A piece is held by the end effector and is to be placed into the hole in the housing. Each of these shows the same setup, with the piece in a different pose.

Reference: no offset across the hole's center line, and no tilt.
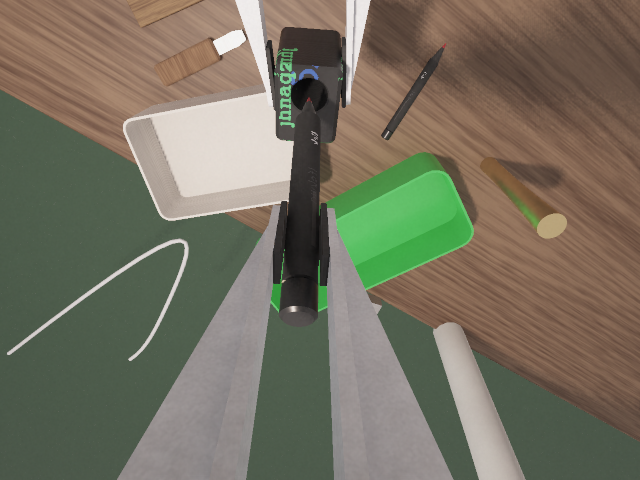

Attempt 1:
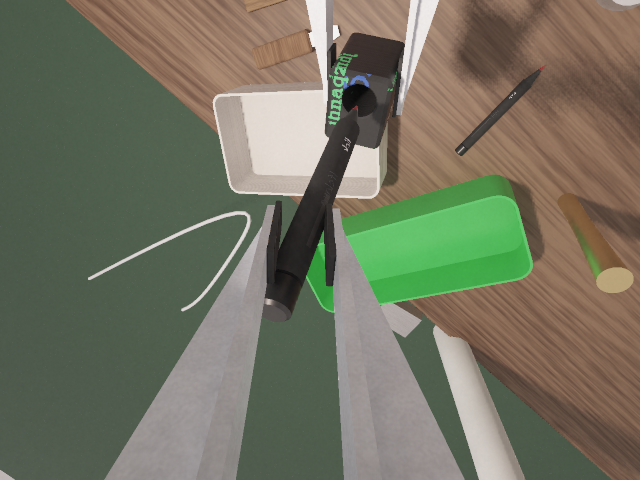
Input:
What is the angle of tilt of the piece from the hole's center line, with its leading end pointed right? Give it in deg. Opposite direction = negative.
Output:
-1
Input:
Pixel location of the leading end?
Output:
(356, 106)
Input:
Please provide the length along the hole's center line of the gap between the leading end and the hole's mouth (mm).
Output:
10.0 mm

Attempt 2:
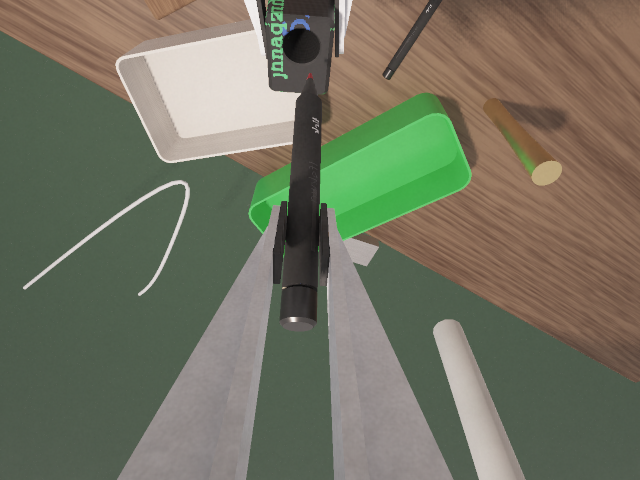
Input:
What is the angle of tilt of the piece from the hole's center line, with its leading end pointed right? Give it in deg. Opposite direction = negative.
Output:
0
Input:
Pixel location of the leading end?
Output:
(310, 73)
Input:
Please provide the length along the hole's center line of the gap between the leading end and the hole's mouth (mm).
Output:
17.0 mm

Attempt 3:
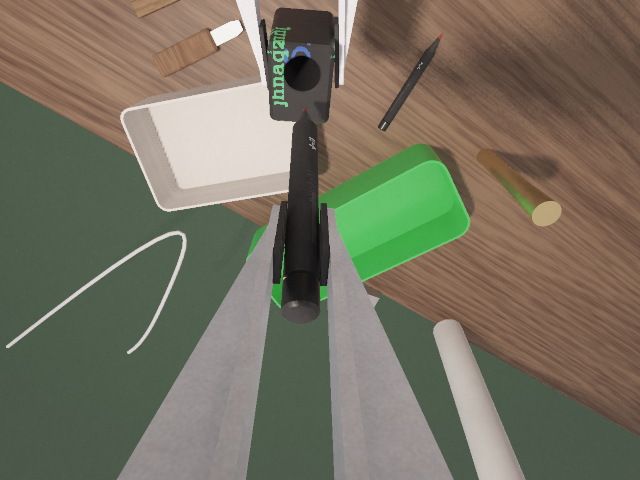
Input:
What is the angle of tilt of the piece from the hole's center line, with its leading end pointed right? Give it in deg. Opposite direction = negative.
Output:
-1
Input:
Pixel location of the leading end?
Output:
(305, 108)
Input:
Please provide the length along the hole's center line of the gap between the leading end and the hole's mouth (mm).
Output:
11.0 mm

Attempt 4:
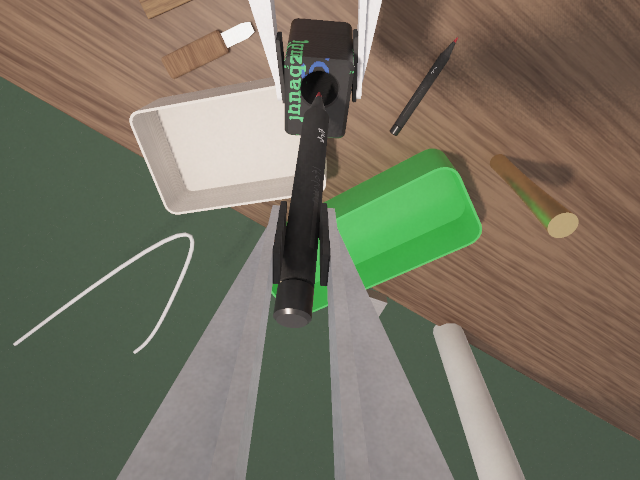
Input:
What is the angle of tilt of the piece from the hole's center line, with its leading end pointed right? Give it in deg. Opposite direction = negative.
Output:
2
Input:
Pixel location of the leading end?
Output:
(319, 93)
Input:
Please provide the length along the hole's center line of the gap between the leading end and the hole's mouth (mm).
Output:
0.2 mm

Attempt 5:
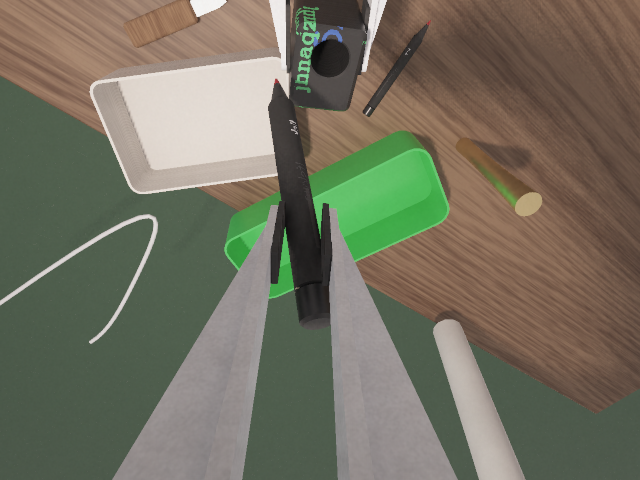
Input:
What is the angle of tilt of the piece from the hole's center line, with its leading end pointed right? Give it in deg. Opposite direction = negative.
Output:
-6
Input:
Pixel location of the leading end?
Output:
(276, 79)
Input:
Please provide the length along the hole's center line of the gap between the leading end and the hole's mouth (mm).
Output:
7.2 mm

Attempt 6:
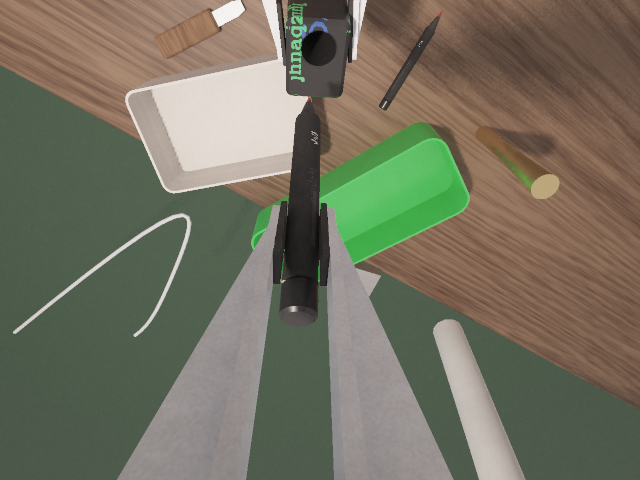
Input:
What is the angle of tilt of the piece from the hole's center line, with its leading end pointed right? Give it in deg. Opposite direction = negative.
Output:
1
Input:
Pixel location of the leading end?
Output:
(309, 98)
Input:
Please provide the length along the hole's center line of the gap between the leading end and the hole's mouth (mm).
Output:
27.1 mm

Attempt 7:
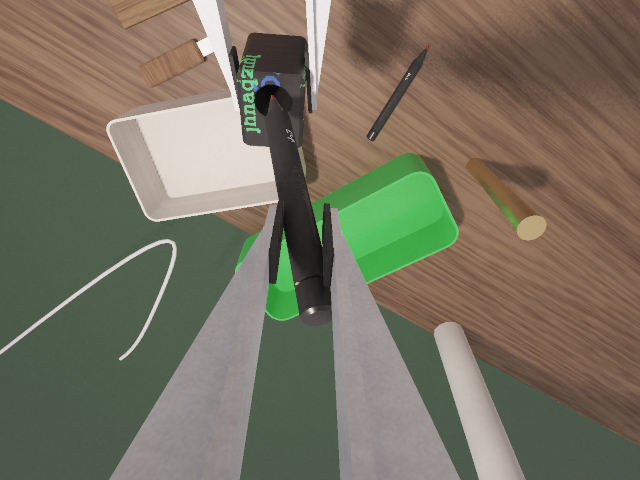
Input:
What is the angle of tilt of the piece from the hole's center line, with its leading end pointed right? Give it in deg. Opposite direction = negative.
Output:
-12
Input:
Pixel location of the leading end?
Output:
(272, 96)
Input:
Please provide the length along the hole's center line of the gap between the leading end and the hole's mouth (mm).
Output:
1.7 mm
